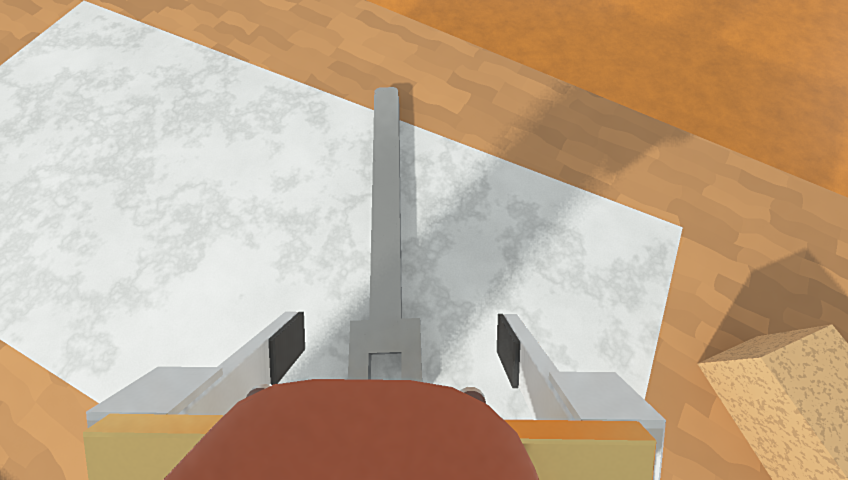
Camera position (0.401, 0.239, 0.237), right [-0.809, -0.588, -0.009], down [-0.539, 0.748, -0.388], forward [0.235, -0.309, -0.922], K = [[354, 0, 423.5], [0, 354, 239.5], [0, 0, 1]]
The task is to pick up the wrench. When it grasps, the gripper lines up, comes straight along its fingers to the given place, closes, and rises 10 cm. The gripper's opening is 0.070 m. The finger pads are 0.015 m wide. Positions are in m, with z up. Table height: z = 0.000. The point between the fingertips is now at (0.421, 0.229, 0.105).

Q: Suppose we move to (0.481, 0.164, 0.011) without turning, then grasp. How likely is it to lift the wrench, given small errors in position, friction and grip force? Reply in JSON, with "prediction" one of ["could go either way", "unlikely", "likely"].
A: {"prediction": "likely"}
